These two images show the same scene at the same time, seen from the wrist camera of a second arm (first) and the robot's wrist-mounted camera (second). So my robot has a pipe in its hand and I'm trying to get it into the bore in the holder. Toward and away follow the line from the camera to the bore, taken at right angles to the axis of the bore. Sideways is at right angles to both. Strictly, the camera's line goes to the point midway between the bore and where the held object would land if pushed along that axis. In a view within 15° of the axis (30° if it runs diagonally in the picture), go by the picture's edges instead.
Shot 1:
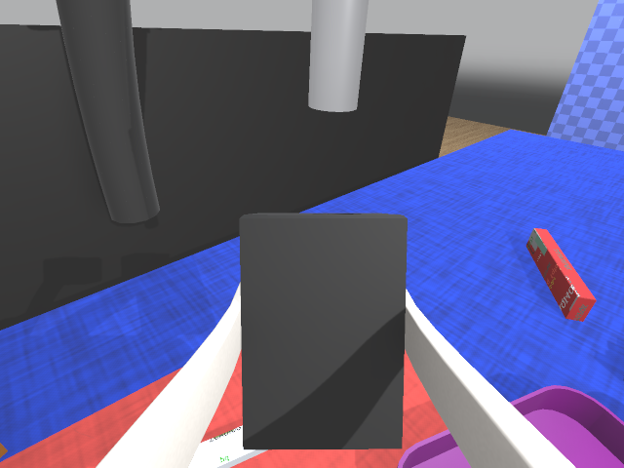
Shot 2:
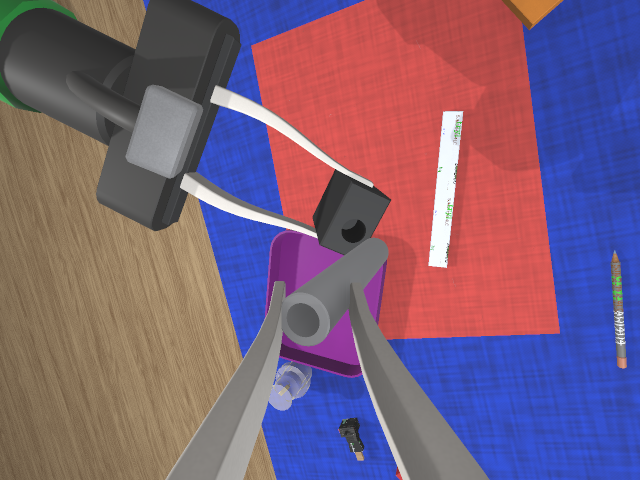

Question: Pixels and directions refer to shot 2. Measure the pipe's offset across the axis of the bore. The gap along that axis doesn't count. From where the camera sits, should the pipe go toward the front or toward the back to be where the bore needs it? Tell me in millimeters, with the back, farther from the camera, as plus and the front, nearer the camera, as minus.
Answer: -2.9 mm
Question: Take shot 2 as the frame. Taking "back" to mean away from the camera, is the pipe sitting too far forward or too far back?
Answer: too far back
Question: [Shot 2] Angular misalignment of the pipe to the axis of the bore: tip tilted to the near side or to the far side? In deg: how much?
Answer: 22 deg to the far side
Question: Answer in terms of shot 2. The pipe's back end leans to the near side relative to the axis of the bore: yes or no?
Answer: yes
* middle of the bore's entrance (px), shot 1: [337, 213]
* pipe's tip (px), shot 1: [332, 106]
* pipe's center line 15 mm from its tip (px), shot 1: [336, 49]
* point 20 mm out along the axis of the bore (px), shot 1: [337, 145]
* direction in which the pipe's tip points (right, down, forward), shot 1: [-0.04, 0.85, 0.53]
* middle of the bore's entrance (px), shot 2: [353, 231]
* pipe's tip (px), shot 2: [374, 251]
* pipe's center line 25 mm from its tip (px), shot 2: [362, 262]
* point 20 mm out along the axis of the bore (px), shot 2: [360, 242]
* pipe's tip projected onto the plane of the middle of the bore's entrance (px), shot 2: [361, 231]
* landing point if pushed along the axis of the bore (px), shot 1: [331, 213]
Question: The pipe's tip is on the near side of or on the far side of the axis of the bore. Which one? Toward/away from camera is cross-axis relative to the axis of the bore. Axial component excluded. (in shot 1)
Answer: far side
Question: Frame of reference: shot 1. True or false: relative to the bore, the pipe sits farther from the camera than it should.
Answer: True
